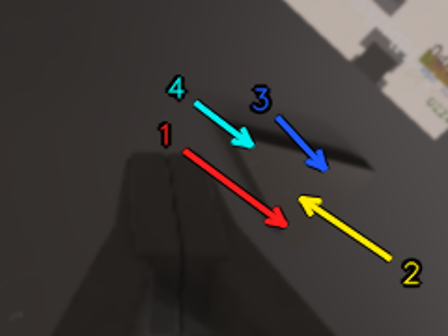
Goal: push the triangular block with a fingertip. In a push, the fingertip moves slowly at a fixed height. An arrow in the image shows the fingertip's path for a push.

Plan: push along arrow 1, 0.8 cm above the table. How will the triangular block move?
It slides, and turns counterclockwise by about 15° (seen from above).
